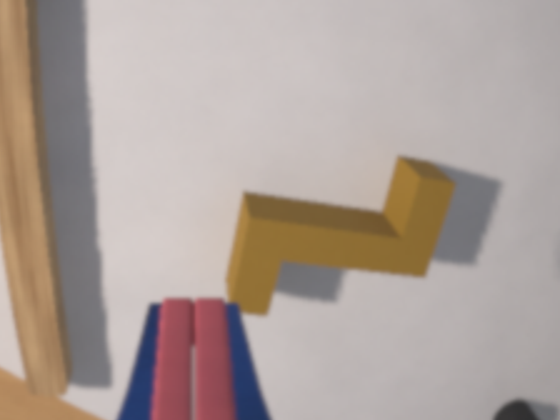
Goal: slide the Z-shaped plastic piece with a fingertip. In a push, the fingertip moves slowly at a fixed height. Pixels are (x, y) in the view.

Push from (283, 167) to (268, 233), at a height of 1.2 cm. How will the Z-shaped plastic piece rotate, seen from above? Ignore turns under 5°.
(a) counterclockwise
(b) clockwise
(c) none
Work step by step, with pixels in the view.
In the view, it goes mostly down.
The center of mass is at (335, 234).
The push's line passes left of the center of mass.
Pushing down, left of the center of mass, turns it counterclockwise.
Answer: a
